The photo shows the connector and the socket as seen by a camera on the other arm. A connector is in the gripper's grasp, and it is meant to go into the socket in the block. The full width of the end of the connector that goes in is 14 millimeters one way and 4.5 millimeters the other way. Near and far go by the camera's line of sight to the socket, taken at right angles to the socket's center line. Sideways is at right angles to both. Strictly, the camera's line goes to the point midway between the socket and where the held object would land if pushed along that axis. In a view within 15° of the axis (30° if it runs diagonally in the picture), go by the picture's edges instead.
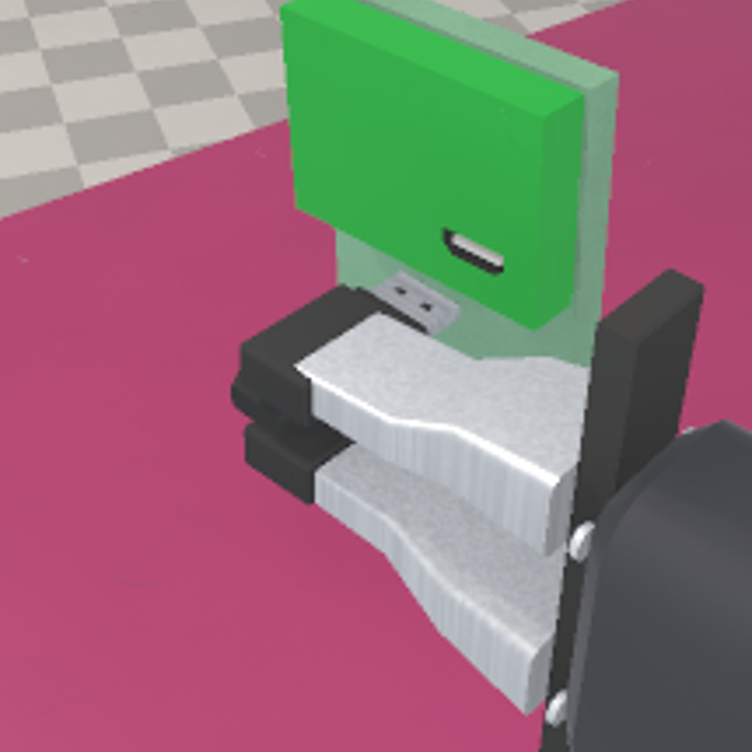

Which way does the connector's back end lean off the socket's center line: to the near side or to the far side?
far side
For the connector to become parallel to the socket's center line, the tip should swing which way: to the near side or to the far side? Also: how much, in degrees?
2° to the far side
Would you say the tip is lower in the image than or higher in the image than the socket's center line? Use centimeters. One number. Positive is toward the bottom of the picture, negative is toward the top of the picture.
0.2
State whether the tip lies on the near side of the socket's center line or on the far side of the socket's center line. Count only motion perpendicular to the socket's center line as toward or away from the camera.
far side
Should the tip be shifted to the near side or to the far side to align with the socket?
near side
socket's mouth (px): [472, 253]
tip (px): [430, 297]
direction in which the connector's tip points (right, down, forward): [0.65, -0.45, 0.61]
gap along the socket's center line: 1.1 cm
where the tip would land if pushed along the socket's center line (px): [472, 270]
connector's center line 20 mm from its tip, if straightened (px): [348, 351]
